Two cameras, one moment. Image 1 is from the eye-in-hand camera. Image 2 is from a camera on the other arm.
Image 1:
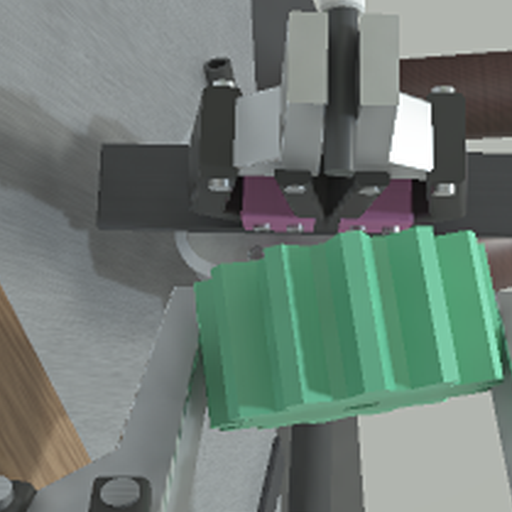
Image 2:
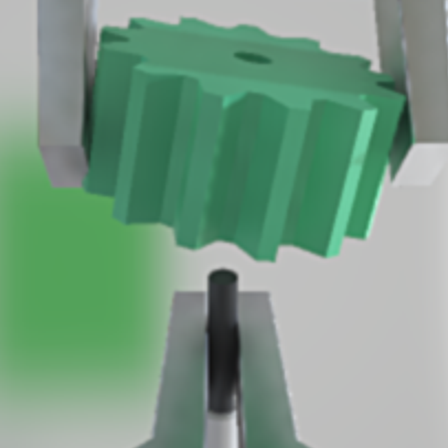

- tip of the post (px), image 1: (339, 172)
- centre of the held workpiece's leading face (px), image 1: (339, 268)
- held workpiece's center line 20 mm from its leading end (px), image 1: (359, 394)
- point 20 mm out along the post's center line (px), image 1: (337, 296)
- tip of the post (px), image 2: (223, 276)
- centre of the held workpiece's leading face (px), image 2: (226, 192)
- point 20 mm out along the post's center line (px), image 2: (225, 167)
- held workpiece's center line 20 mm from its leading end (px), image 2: (250, 69)
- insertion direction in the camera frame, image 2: [0.00, 0.87, 0.49]
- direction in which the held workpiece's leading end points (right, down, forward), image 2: [-0.16, 0.90, 0.41]
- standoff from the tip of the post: 15.6 mm
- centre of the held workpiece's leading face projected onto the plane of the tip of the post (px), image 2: (224, 275)
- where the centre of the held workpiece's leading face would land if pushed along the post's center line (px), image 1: (341, 172)
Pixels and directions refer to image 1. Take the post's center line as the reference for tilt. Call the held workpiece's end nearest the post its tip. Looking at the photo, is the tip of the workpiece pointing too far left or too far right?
It's pointing too far left.
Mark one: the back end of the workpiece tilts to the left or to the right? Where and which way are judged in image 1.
right
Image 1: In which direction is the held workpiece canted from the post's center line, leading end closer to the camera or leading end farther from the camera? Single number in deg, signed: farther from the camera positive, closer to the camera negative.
5
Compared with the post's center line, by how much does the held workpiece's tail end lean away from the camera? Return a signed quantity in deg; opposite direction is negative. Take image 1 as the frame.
-5
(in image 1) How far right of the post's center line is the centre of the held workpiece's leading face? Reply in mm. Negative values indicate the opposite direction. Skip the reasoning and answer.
0.2
